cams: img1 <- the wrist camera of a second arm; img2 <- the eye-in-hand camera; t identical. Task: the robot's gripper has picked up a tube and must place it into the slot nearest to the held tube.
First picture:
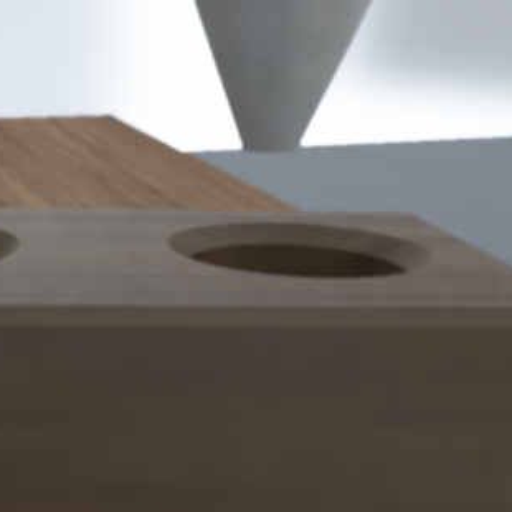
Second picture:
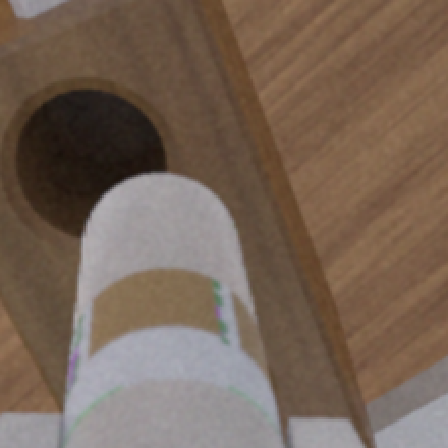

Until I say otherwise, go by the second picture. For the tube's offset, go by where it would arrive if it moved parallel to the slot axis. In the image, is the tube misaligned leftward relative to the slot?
No
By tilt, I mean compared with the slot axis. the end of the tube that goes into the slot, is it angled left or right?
left
